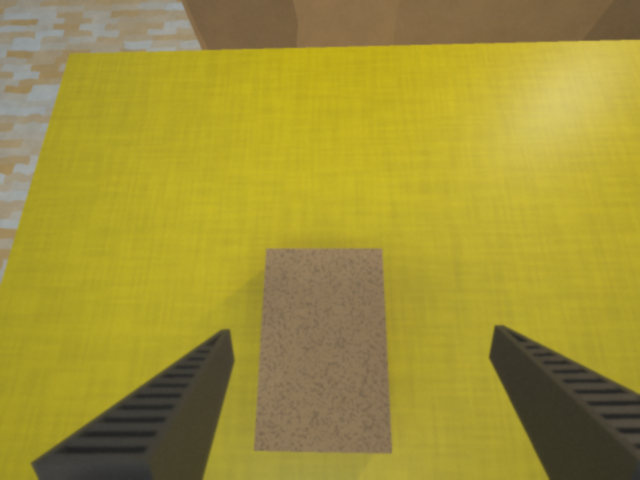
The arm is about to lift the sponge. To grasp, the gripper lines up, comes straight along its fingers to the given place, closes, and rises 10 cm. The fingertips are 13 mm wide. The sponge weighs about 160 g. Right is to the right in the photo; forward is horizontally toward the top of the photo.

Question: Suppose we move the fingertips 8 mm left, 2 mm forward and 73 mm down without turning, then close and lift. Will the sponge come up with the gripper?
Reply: Yes.

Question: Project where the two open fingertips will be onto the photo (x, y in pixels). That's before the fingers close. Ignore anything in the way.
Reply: (254, 345) and (417, 343)

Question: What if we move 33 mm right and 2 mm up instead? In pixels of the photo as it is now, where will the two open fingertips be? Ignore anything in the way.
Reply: (328, 344) and (594, 341)

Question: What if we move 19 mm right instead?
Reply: (287, 345) and (549, 341)

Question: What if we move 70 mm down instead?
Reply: (267, 348) and (434, 346)

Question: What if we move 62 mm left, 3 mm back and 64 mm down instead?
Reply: (148, 353) and (317, 351)
